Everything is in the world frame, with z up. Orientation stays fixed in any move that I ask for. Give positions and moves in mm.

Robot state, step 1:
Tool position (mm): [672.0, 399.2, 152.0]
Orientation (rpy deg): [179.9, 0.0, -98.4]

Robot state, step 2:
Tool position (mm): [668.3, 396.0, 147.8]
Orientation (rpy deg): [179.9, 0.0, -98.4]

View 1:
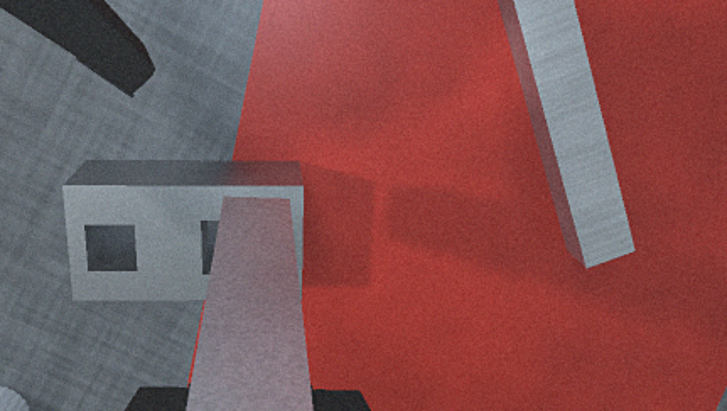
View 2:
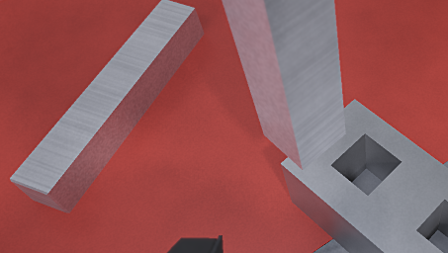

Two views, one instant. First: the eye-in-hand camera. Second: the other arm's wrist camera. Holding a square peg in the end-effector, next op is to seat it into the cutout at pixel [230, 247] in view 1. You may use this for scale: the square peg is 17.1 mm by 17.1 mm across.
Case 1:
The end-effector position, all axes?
[668.3, 396.0, 147.8]
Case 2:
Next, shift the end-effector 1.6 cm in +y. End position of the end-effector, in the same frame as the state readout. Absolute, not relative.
[668.3, 412.0, 147.8]
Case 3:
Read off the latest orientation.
[179.9, 0.0, -98.4]
